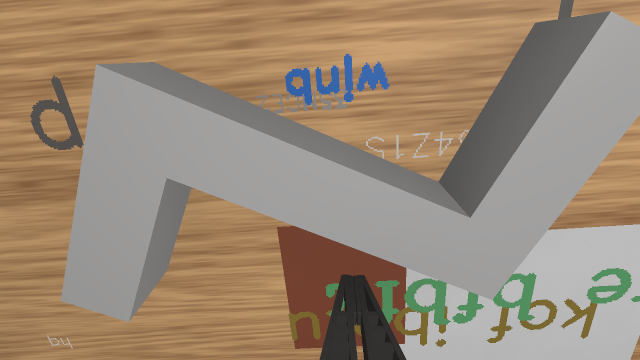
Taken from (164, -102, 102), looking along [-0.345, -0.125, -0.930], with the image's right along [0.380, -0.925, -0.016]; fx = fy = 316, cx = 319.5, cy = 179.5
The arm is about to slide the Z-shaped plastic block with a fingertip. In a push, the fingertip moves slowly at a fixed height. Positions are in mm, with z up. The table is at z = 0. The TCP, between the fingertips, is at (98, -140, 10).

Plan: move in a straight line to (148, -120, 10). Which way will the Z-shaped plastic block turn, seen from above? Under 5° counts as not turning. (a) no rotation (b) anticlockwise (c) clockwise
b
